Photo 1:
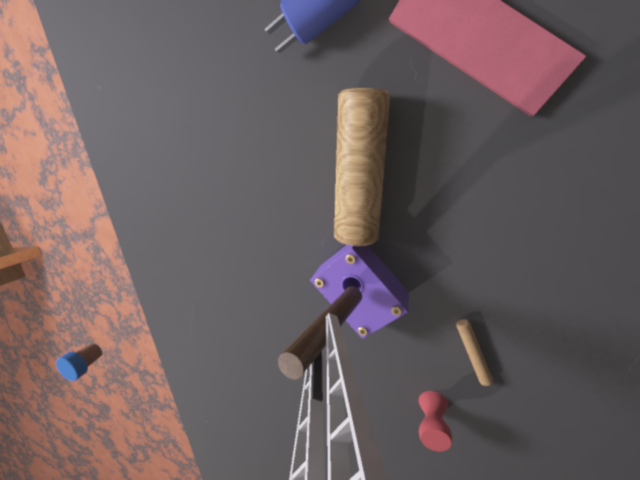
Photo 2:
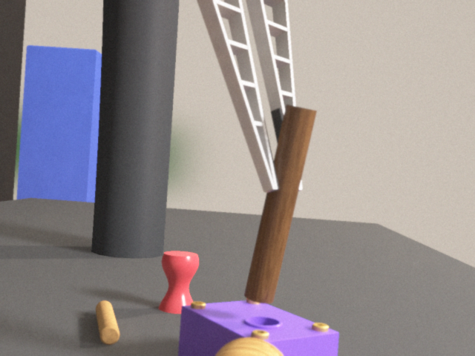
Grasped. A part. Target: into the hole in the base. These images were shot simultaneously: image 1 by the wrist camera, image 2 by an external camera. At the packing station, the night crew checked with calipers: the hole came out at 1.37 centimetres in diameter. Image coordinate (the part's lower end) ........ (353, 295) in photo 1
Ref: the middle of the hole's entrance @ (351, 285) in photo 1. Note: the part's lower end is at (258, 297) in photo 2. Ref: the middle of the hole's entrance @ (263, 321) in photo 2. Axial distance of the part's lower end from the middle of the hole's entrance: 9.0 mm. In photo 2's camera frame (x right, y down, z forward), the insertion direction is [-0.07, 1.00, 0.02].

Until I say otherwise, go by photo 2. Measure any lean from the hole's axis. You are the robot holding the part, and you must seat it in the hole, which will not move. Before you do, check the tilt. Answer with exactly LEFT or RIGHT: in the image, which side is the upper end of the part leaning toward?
RIGHT
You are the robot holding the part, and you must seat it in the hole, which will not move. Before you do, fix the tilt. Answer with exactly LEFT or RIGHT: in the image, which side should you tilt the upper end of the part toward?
LEFT
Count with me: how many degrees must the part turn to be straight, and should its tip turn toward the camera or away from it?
6 degrees, toward the camera.
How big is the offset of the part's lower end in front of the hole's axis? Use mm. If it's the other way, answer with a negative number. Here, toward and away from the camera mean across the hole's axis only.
-2.4
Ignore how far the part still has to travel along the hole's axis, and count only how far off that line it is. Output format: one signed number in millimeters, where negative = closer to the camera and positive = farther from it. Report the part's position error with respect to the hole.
2.4
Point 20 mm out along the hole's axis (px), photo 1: (345, 300)
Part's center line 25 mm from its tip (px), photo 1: (339, 311)
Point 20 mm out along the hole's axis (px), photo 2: (266, 273)
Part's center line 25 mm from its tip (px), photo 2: (271, 241)
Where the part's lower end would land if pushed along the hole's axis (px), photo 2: (257, 319)
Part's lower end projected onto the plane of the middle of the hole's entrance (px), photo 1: (355, 289)
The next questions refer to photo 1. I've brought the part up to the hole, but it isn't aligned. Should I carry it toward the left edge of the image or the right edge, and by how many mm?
The left edge, 3.3 mm
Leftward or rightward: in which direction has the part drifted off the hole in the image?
Rightward
